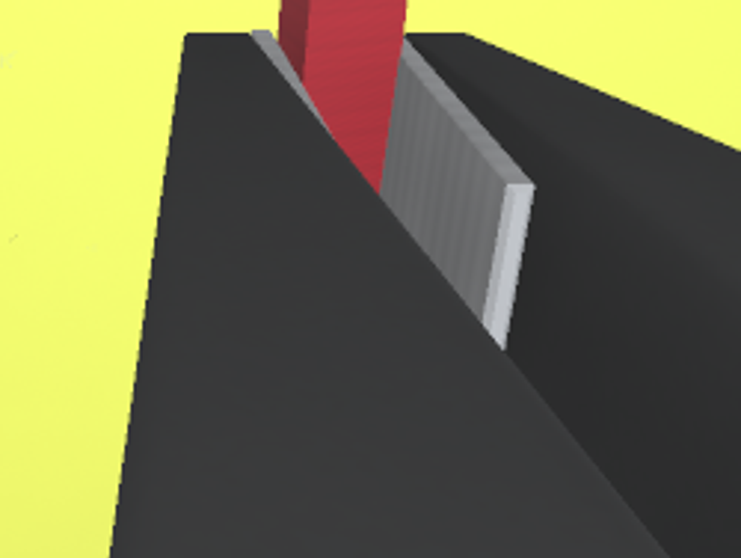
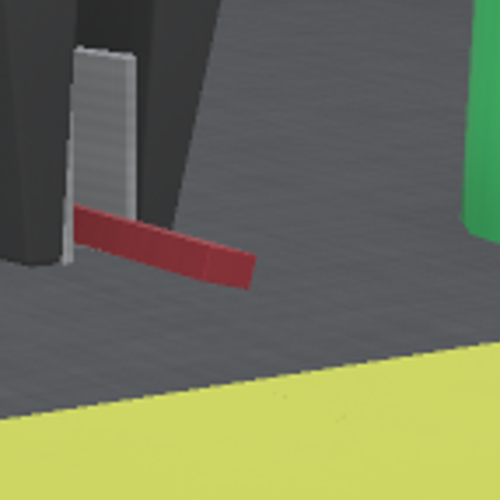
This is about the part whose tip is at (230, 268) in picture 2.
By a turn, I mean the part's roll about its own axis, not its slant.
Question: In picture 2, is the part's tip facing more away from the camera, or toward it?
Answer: toward

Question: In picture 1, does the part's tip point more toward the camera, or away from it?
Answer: away

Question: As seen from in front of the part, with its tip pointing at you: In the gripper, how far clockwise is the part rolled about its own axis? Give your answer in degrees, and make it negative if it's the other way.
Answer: 14.5
